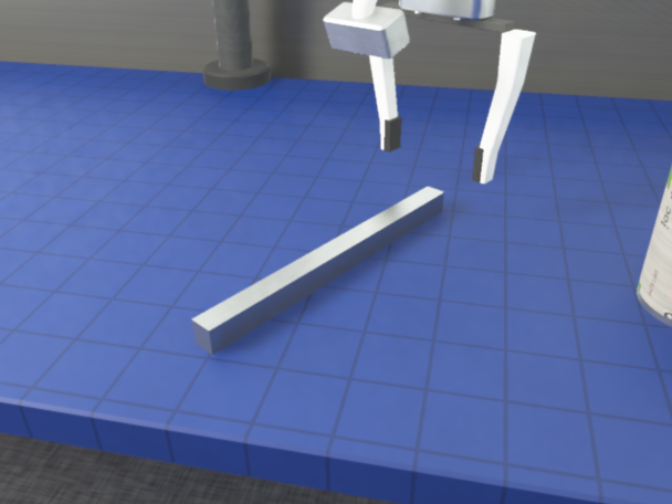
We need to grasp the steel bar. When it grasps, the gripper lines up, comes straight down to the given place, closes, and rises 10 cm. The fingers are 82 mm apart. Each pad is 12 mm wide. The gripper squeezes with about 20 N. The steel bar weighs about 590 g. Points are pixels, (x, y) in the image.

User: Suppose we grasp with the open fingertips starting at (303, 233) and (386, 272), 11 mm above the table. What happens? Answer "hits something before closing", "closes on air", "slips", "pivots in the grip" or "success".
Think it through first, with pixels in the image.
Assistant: Way in: clear.
The fingers overlap it by 8 mm from their tips.
Width at the pads: 16 mm
Once gripped, the pads press on it head-on.
Weight: about 590 g
Center of mass: (338, 256), 5 mm horizontally from the middle of where it's gripped
The pads can hold that.
Answer: success
